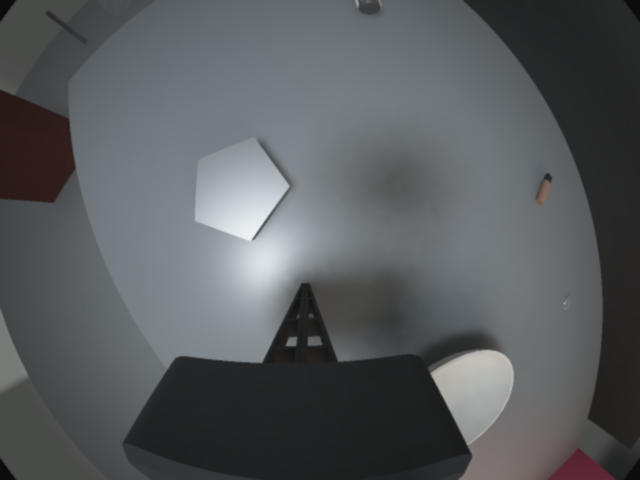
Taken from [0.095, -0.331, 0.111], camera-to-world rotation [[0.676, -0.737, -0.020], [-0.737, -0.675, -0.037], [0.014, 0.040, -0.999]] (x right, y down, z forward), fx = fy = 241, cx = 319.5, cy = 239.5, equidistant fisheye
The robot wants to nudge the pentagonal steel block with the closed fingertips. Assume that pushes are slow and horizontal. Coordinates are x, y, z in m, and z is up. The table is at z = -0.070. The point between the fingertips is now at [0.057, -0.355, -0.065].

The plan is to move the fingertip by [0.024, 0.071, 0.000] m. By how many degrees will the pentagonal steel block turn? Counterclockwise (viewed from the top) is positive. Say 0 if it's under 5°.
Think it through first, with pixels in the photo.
The push goes from [306, 289] to [258, 202].
In the photo, it goes mostly up.
The center of mass is at [237, 188].
The push's line passes right of the center of mass.
Pushing up, right of the center of mass, turns it counterclockwise.
Answer: 9

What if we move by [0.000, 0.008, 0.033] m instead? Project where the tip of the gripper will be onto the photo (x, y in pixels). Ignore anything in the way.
[294, 294]

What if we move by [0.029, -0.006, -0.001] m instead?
[338, 266]

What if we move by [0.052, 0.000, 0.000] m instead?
[353, 238]
